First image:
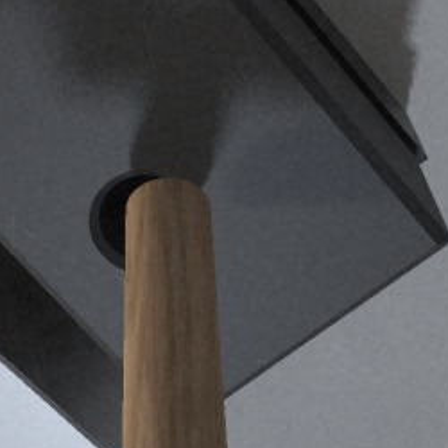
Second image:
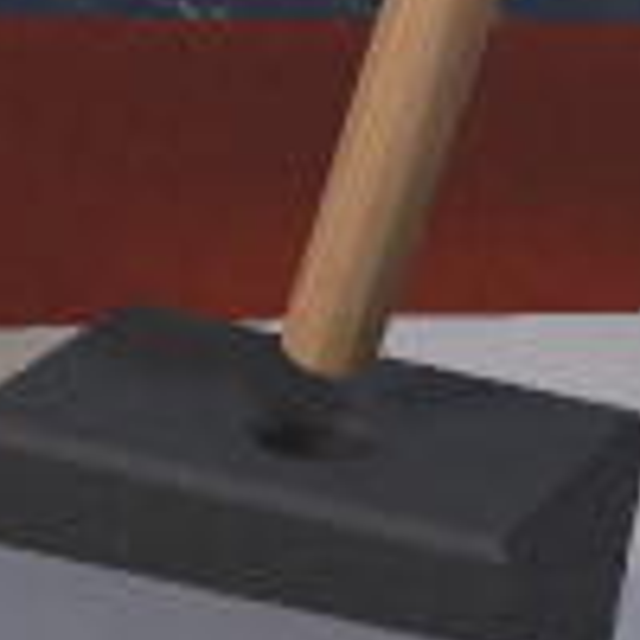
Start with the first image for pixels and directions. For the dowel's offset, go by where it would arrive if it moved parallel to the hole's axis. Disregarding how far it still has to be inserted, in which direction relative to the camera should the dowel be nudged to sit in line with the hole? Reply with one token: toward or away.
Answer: away
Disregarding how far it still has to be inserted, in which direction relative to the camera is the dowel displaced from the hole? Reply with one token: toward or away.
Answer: toward
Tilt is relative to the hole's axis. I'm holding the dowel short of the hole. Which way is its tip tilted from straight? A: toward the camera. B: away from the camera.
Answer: A
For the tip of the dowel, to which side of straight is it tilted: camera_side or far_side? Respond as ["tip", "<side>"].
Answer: ["tip", "camera_side"]
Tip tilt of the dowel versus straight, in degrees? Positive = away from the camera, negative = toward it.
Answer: -16°
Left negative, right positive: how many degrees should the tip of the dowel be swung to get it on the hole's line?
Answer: 3°
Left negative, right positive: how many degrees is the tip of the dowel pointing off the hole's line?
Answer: -3°
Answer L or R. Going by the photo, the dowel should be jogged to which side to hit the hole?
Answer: L
